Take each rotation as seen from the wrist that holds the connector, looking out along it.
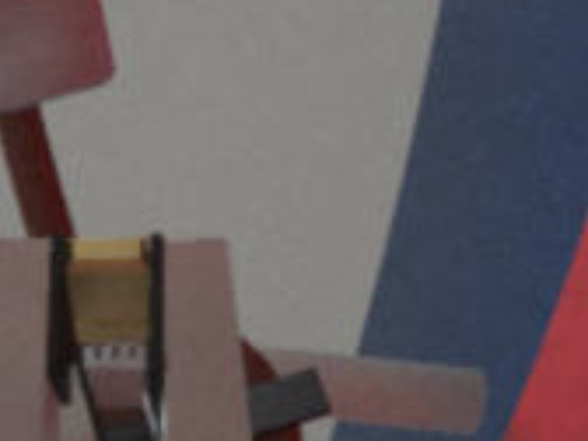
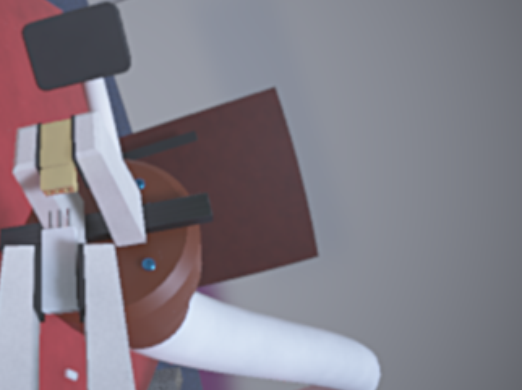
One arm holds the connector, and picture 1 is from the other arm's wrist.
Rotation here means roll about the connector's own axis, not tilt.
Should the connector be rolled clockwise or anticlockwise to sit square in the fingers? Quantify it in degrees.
Clockwise, 14.2°
